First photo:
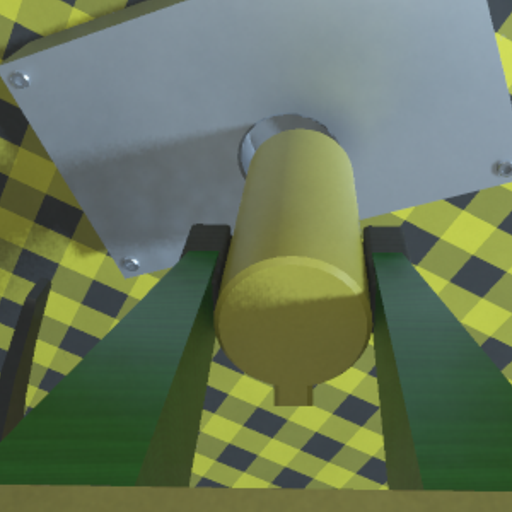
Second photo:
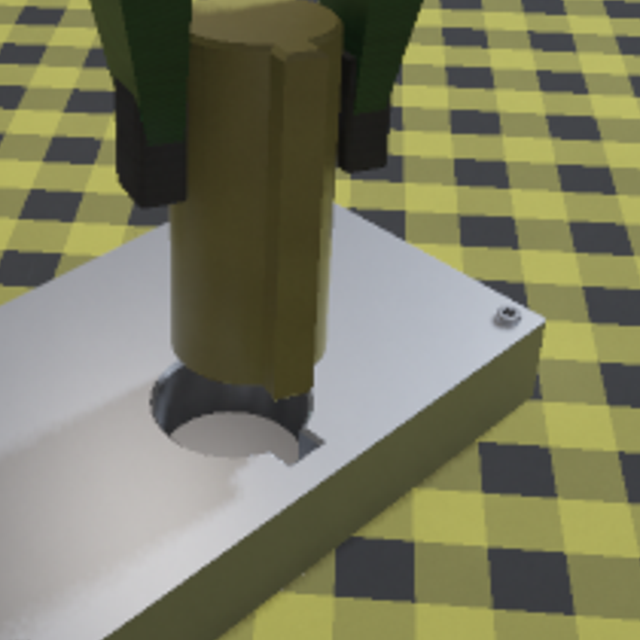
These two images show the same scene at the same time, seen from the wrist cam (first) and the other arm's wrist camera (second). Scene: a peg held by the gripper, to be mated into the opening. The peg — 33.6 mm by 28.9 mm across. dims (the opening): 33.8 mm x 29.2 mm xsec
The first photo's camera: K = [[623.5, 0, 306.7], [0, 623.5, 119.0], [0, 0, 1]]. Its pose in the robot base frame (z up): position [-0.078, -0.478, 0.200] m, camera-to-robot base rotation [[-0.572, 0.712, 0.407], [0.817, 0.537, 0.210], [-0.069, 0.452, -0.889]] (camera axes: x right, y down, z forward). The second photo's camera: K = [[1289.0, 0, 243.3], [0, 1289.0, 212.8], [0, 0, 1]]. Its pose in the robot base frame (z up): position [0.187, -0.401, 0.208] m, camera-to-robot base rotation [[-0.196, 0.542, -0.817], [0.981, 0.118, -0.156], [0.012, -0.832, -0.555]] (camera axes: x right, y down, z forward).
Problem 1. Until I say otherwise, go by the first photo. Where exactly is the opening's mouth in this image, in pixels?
(290, 160)
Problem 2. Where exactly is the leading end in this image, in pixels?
(300, 176)
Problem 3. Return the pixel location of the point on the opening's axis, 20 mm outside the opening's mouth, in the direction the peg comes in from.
(282, 199)
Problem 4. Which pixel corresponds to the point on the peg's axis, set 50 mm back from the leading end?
(295, 284)
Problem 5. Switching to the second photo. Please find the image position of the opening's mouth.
(232, 399)
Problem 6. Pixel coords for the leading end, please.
(248, 345)
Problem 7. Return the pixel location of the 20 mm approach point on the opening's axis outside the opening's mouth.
(232, 316)
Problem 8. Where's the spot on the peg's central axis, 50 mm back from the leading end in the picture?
(254, 93)
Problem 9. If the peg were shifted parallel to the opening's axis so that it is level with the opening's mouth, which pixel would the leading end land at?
(247, 389)
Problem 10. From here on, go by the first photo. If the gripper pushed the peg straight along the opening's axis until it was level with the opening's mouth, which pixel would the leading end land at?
(303, 156)
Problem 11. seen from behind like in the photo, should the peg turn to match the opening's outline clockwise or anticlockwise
anticlockwise
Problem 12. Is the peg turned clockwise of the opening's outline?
Yes.
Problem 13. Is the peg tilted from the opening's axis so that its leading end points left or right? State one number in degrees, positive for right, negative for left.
-2
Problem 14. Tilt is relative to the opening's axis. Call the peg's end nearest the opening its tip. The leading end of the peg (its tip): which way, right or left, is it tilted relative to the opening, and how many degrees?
Left, 2°
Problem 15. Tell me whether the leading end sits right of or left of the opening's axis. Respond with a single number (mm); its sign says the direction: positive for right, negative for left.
3.7
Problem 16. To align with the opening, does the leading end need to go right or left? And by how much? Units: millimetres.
left, 3.7 mm
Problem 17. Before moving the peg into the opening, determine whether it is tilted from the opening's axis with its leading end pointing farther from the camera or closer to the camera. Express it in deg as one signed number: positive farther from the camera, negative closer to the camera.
7
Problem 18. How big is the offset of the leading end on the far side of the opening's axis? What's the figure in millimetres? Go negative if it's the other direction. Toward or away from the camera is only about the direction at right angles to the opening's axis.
-2.0
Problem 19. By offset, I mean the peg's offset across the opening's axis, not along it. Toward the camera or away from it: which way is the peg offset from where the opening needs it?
Toward
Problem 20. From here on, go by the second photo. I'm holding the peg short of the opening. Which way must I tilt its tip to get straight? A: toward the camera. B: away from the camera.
B
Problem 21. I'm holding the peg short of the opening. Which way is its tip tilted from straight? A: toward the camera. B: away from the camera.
A
